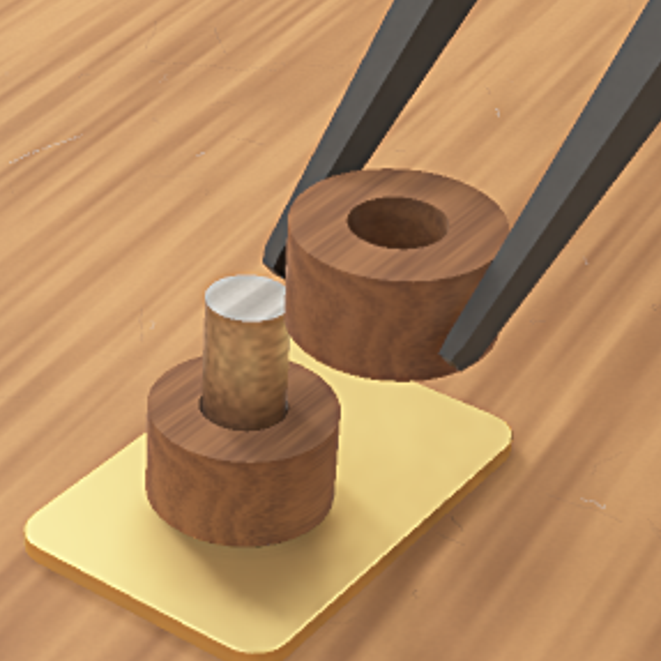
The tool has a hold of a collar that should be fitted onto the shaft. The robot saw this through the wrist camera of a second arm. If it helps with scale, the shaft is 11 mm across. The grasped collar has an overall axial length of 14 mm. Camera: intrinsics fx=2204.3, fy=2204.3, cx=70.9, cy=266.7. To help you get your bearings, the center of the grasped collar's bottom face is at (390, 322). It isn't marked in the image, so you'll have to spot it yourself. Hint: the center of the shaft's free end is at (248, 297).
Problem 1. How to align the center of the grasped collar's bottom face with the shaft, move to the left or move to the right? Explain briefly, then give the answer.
Bottom at (390, 322), shaft at (248, 297)
Gap along the axis ≈ 7.2 mm
Pushed straight on, it lands at (386, 373)
Its miss has a component of 142.3 px to the right
Scale that way ≈ 8.25 px/mm
Offset = 142.3 / 8.25 = 17.2 mm
Answer: left

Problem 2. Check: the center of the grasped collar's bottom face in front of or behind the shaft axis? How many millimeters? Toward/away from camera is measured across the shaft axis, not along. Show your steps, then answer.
Bottom at (390, 322), shaft at (248, 297)
Gap along the axis ≈ 7.2 mm
Pushed straight on, it lands at (386, 373)
Its miss has a component of 65.7 px toward the viewer
Scale that way ≈ 4.42 px/mm
Offset = 65.7 / 4.42 = 14.9 mm
Answer: in front, 14.9 mm
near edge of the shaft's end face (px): (246, 321)
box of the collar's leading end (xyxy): [284, 265, 498, 383]
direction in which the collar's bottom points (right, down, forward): [0.02, 0.85, 0.53]
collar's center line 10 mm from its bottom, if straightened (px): (397, 248)
